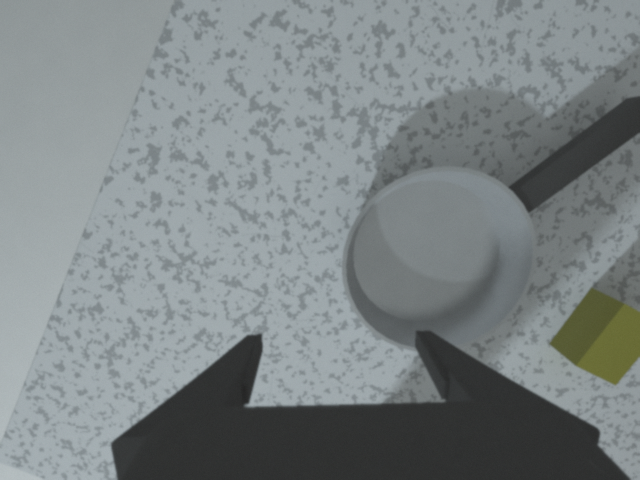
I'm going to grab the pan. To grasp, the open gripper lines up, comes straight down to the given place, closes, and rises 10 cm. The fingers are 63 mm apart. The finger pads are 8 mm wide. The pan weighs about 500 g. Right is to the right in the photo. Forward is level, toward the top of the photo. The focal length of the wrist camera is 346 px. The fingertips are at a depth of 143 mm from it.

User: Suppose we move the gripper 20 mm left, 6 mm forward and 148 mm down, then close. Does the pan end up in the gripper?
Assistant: No.

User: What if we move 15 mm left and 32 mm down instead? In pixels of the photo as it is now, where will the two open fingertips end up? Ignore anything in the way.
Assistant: (242, 307) and (367, 304)

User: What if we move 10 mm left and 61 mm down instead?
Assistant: (260, 285) and (368, 283)
